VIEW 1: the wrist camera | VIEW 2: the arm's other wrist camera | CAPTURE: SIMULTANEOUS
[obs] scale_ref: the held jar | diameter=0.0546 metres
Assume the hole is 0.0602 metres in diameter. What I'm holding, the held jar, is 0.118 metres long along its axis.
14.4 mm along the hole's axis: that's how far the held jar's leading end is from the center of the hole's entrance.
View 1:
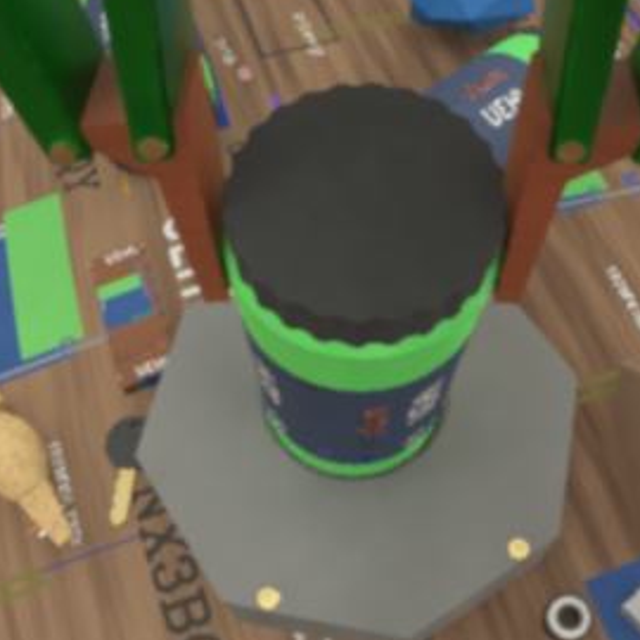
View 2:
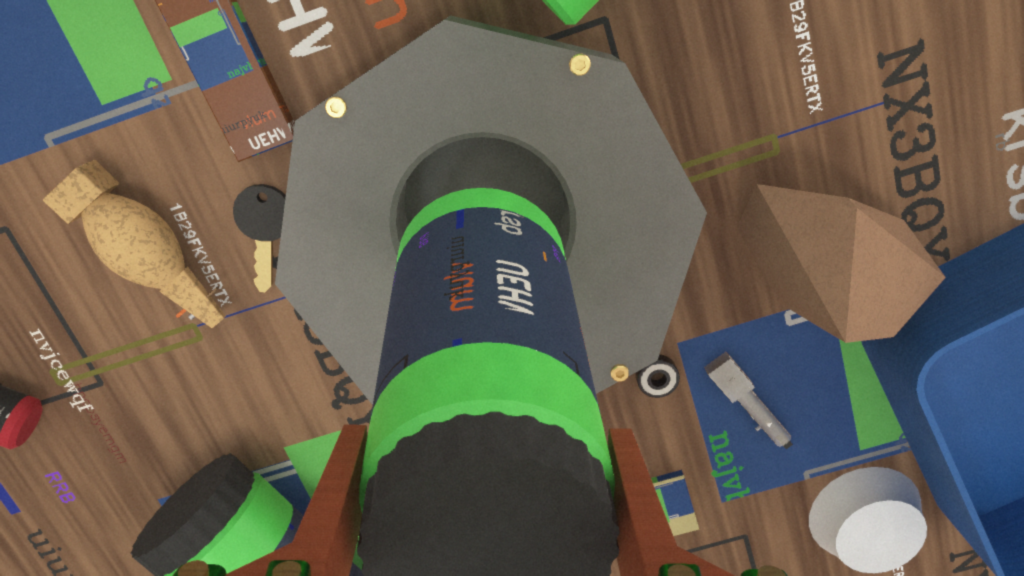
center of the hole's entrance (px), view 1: (355, 390)
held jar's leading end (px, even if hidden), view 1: (353, 391)
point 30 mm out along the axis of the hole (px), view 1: (353, 345)
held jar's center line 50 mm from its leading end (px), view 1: (356, 331)
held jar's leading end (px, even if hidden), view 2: (481, 261)
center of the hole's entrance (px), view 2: (483, 225)
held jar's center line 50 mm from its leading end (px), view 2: (483, 350)
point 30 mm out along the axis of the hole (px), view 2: (481, 255)
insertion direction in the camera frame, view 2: [-0.02, -0.38, 0.93]
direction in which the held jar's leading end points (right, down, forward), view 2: [-0.05, -0.52, 0.85]
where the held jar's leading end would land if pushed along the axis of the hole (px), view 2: (482, 247)
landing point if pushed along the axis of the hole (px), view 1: (354, 411)
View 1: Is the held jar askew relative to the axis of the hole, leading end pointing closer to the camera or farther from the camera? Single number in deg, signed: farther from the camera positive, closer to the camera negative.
+9.1
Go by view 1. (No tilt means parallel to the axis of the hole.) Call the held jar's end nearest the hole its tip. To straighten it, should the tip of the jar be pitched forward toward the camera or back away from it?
The tip should be pitched forward toward the camera.
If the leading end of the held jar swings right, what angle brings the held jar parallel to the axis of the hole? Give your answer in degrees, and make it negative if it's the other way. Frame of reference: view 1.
+1.6
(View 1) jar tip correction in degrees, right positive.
1.6
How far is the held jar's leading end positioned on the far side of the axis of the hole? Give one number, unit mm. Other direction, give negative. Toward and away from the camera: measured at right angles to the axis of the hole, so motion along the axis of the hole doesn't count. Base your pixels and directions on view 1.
-7.8
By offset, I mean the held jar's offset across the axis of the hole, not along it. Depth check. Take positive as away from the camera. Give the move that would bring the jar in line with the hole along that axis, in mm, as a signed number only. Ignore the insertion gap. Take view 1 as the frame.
+7.8
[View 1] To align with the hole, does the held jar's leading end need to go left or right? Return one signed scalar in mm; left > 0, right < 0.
-0.6
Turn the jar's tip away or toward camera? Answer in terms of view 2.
away
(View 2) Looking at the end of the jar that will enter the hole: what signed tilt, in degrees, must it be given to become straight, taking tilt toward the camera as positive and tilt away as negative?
-9.0°
